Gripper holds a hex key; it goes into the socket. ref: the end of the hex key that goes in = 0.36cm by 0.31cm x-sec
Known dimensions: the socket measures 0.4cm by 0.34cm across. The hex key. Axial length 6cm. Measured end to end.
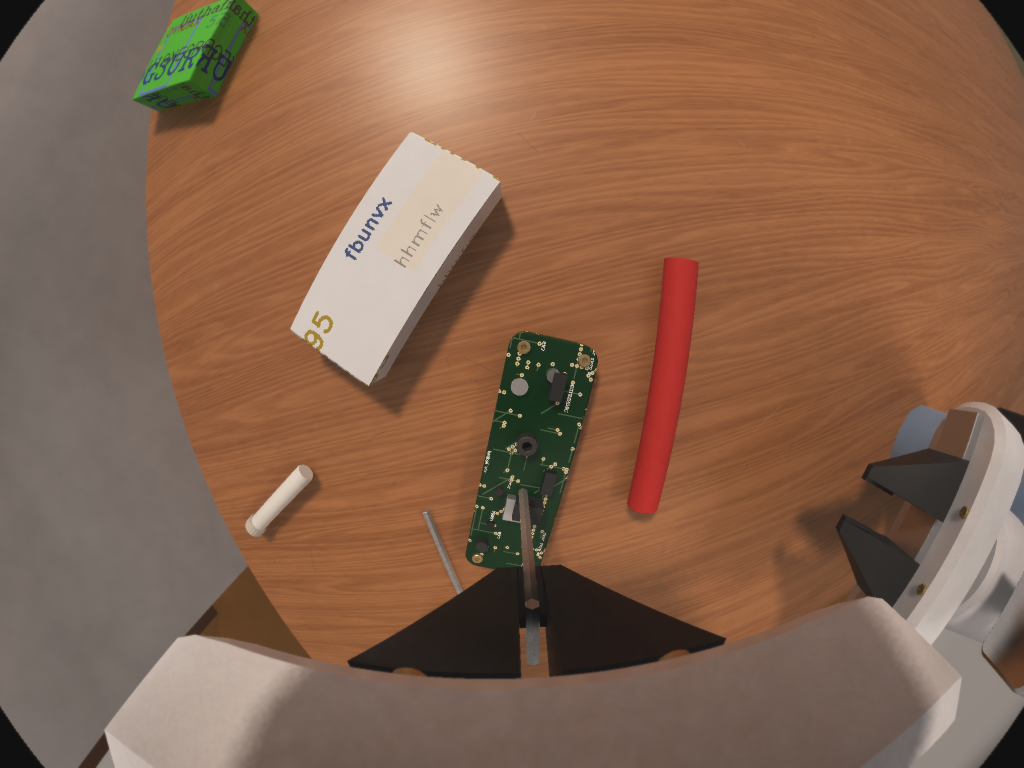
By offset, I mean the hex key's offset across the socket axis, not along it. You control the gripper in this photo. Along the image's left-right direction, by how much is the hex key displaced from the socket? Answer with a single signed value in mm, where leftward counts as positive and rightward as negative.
+2.4 mm
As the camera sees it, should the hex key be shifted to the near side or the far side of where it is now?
the near side
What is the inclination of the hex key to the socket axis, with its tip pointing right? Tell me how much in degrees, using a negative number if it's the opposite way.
-1
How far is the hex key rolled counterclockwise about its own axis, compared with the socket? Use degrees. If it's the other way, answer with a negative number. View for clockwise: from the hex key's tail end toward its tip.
14
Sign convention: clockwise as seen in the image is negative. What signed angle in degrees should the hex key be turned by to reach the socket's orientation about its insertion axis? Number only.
-14
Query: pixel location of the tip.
x=522, y=492
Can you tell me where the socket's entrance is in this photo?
x=527, y=447
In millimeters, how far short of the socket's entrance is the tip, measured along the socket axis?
8.3 mm
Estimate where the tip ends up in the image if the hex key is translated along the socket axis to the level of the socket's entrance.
x=522, y=481
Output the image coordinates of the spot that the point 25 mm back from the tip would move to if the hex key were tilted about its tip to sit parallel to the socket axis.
x=524, y=530
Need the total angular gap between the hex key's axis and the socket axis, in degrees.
1
